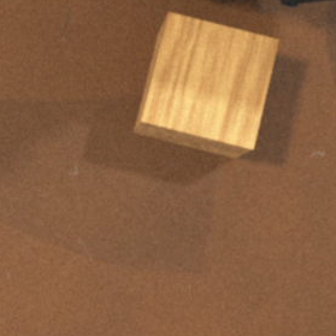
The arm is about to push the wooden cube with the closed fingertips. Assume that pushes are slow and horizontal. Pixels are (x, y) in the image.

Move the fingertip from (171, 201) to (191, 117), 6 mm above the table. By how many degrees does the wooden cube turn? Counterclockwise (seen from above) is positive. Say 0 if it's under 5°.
0
